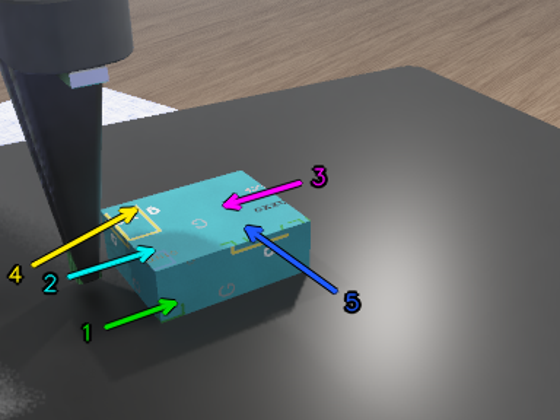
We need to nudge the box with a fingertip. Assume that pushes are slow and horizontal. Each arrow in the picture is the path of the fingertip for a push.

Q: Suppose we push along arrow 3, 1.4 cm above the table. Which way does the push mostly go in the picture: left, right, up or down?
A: left

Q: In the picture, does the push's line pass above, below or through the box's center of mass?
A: Above it

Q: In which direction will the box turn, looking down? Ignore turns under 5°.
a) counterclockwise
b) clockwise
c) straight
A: a
